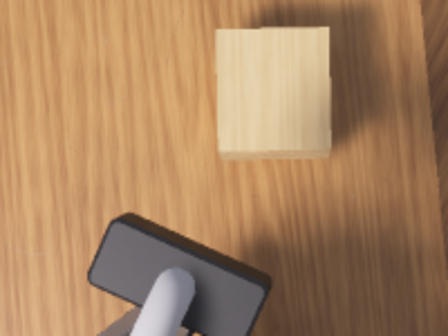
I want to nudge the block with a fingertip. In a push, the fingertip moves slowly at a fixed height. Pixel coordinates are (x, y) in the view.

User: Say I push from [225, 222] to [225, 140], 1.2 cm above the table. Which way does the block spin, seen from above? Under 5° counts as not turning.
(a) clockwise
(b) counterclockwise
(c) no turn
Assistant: a
